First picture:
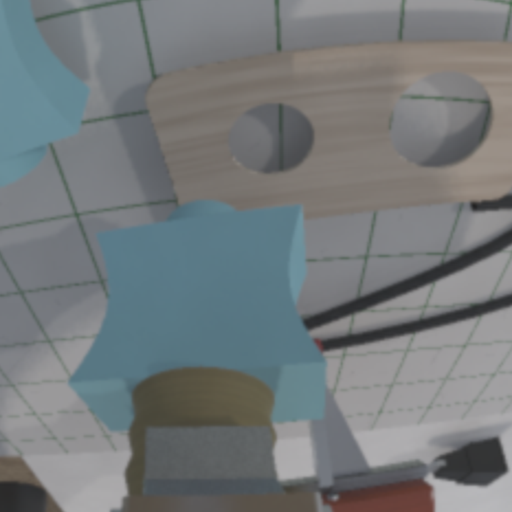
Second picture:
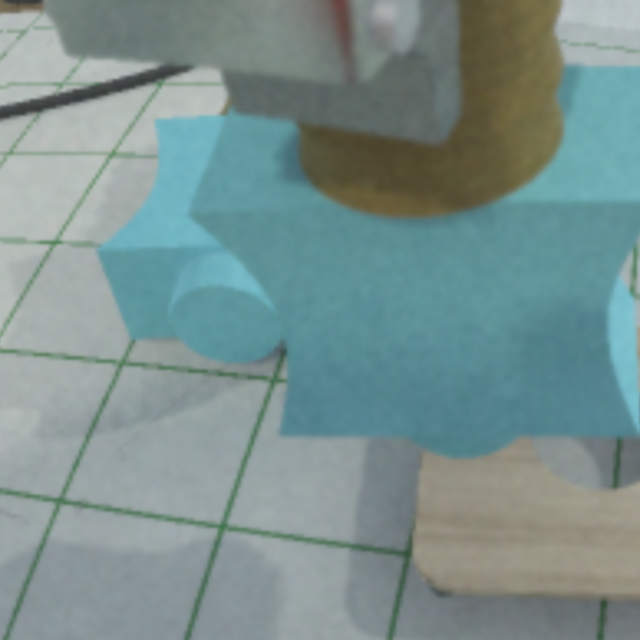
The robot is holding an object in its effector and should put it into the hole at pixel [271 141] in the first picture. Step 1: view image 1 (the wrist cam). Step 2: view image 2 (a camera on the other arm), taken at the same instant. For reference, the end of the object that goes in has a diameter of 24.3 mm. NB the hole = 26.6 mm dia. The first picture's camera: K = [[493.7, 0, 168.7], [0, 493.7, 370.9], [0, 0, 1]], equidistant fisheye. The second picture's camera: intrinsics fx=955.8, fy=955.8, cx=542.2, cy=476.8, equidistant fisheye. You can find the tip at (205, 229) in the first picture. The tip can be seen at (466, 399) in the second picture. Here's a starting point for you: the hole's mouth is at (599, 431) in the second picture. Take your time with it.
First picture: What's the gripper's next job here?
Tilt the object's rear end 4.0 deg right, pivoting on its tip. Move the object 24 mm right and 12 mm toward the camera. Then push it straight in.
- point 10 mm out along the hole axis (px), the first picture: (277, 158)
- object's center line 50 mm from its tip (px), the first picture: (203, 383)
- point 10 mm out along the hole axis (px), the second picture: (604, 398)
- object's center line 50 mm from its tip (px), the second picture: (433, 159)
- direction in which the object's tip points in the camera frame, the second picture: [0.02, 0.53, 0.85]
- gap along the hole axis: 23 mm
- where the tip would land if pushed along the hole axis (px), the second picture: (468, 476)
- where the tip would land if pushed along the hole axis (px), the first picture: (201, 184)
